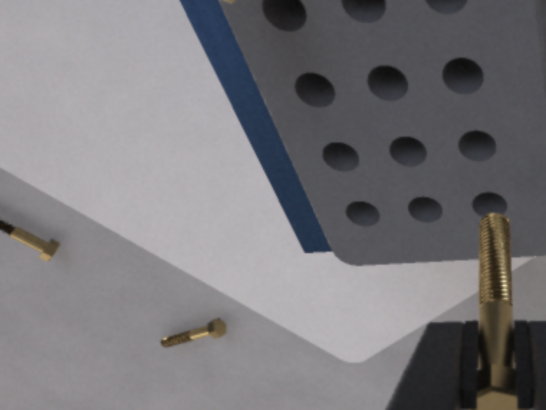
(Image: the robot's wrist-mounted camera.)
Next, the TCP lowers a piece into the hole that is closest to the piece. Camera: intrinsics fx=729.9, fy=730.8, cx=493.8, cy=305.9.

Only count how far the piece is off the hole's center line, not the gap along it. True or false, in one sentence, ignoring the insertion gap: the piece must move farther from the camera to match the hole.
True, it must move farther from the camera.
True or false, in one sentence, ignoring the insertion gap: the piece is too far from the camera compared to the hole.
False, it is not too far from the camera.
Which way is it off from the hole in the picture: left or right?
Right
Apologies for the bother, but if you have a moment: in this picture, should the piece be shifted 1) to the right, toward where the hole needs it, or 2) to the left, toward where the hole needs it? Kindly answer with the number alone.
2
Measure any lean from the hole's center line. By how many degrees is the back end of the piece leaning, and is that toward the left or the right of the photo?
4.5°, toward the right.
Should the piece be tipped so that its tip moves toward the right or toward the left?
Its tip should move toward the right.
